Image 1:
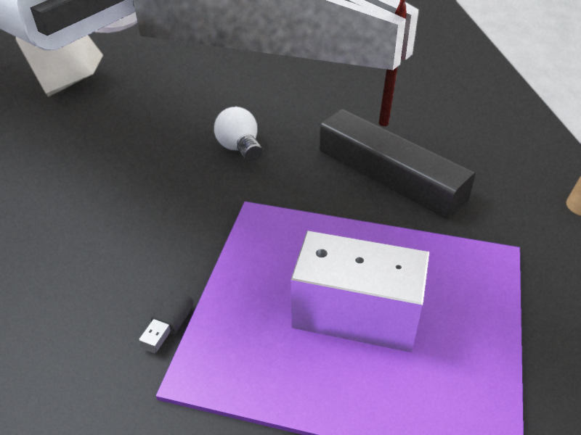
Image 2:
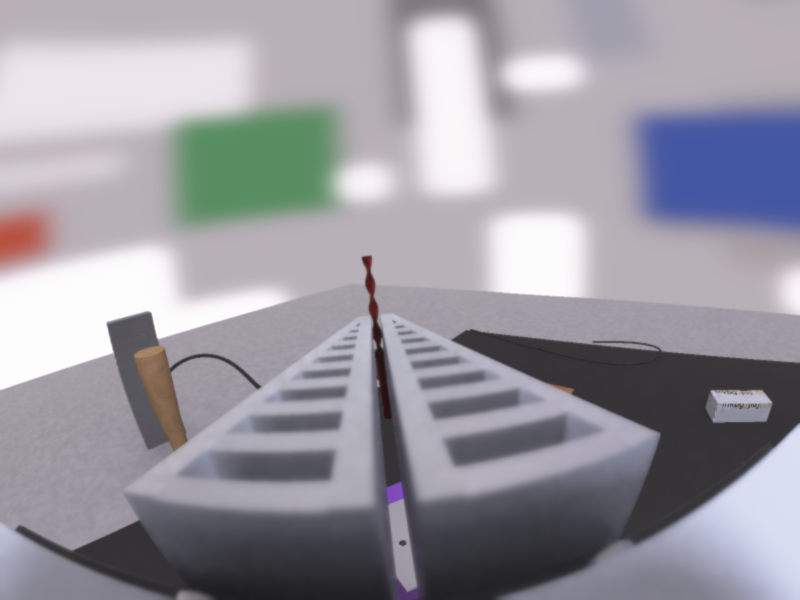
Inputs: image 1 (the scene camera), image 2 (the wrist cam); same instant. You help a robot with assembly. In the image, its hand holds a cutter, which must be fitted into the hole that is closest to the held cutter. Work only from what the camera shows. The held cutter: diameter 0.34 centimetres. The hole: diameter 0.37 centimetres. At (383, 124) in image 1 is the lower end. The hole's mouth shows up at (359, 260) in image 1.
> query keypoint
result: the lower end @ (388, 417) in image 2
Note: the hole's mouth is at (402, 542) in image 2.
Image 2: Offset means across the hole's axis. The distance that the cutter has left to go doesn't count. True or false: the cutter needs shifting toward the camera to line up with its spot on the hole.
True
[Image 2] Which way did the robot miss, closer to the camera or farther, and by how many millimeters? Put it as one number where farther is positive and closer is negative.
+4 mm
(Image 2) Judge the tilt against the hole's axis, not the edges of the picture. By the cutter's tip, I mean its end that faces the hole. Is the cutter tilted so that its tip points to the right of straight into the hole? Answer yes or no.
yes
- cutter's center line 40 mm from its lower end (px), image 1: (401, 9)
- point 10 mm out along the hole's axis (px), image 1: (361, 244)
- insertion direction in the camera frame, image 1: [0.01, 0.72, 0.70]
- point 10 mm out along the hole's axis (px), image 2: (401, 530)
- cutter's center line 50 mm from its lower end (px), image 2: (370, 284)
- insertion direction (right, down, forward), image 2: [0.07, 0.97, 0.21]
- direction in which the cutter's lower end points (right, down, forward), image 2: [0.11, 0.97, 0.20]
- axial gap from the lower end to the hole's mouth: 72 mm
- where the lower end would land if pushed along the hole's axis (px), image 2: (402, 536)
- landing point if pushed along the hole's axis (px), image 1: (367, 265)
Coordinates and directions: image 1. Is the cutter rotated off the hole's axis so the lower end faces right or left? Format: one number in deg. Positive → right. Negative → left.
-2
